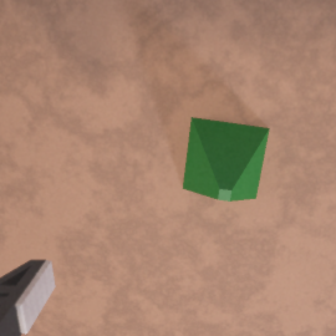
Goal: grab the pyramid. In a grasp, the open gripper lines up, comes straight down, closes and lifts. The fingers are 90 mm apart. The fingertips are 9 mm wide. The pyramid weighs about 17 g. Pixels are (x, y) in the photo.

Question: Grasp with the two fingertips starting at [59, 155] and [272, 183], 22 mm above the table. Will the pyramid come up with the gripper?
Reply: Yes.
